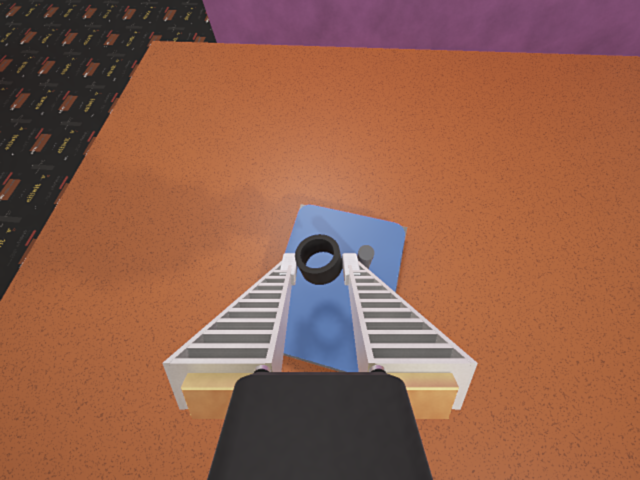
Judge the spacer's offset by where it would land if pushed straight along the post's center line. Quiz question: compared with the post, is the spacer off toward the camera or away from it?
Toward it

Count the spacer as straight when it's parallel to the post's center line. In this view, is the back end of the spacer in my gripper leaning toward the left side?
Yes

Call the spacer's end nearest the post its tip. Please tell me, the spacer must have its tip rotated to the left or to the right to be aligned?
To the left.

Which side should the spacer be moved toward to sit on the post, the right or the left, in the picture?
right

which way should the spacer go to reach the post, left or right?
right

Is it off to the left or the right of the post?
left

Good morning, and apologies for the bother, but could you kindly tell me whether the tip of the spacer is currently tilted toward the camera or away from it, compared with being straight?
Toward
